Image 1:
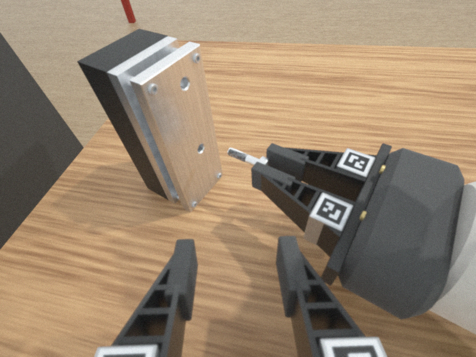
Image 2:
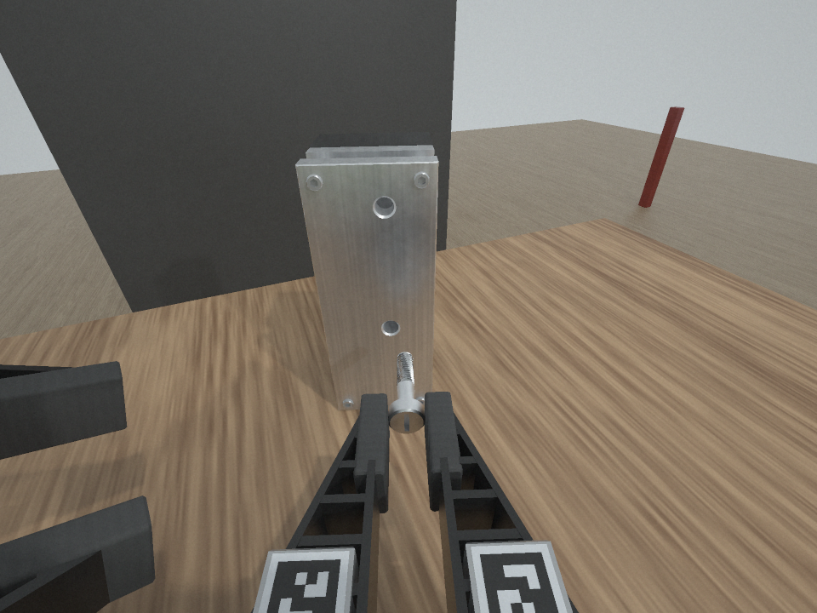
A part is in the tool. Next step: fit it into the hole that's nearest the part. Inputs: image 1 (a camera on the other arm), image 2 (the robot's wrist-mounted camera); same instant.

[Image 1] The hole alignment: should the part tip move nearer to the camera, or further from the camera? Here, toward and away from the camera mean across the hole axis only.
nearer
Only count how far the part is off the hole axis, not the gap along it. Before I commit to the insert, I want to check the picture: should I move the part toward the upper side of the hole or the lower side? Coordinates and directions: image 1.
Move it toward the lower side in the picture.
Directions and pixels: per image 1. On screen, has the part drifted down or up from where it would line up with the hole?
Up
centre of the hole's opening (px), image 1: (201, 148)
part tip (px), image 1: (229, 151)
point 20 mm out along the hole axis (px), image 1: (223, 158)
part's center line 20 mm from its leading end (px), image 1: (254, 161)
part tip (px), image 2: (404, 357)
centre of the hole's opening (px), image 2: (390, 328)
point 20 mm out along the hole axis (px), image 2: (390, 360)
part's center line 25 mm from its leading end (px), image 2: (406, 411)
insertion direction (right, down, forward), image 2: [-0.03, -0.56, 0.83]
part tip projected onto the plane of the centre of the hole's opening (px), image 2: (404, 322)
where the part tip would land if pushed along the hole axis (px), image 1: (205, 140)
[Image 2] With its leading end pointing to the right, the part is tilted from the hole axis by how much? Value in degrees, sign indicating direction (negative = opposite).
0
